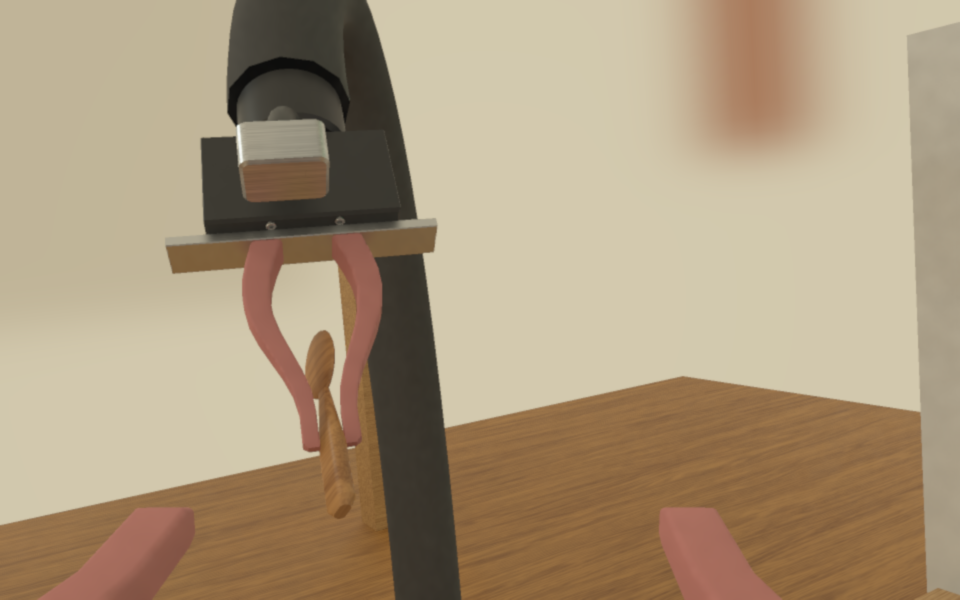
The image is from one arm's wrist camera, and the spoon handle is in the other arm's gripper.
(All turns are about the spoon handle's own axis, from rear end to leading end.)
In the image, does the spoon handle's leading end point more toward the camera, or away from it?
Toward
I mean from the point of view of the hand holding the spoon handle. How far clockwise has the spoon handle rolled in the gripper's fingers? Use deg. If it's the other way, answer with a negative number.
-30
